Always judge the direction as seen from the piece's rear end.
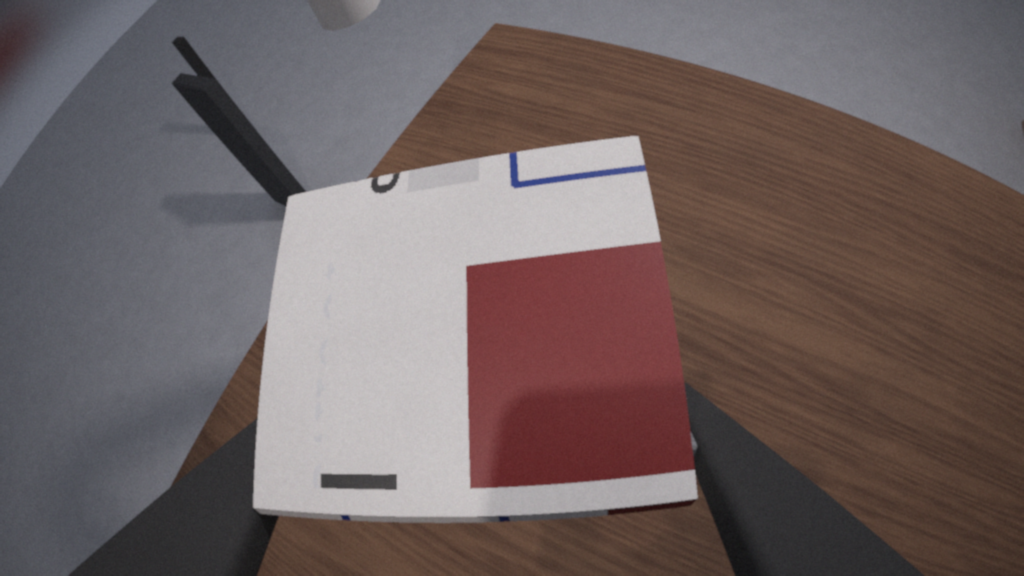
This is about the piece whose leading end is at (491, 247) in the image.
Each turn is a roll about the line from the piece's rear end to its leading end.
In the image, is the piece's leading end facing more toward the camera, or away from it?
away

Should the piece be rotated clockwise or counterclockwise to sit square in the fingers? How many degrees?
clockwise, 13 degrees
